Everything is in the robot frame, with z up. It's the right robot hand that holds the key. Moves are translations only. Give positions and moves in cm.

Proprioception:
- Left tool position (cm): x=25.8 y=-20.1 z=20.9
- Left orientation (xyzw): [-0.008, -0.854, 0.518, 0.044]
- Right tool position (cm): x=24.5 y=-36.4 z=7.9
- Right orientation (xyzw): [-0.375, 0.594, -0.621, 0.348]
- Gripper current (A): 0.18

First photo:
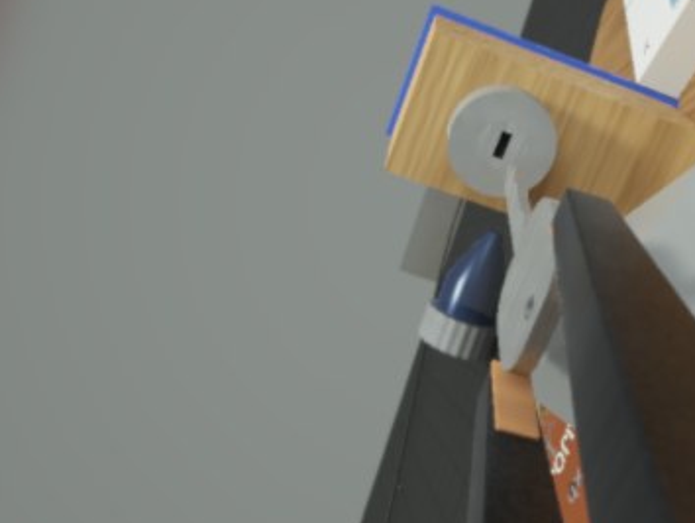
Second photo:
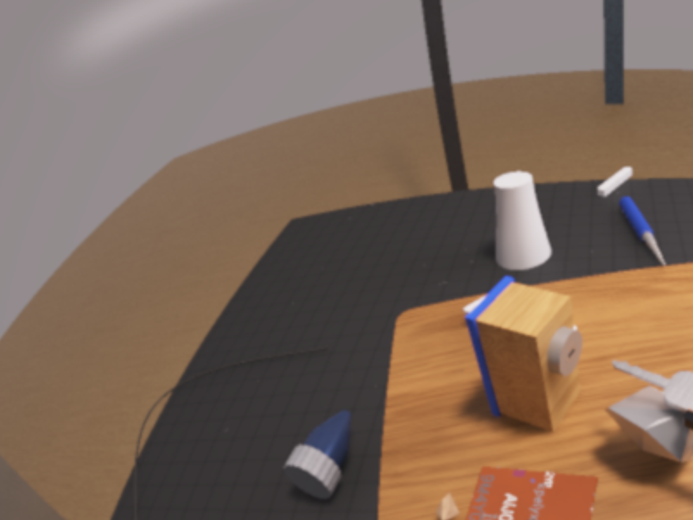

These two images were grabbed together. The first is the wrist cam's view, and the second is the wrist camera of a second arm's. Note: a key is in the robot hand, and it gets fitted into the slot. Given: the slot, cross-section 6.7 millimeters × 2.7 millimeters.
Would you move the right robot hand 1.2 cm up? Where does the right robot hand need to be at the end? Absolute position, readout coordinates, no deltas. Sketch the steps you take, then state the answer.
Now at x=24.5 y=-36.4 z=7.9
Move by x=0.0 y=0.0 z=1.2
x: 24.5 + 0.0 = 24.5
y: -36.4 + 0.0 = -36.4
z: 7.9 + 1.2 = 9.1
So: x=24.5 y=-36.4 z=9.1
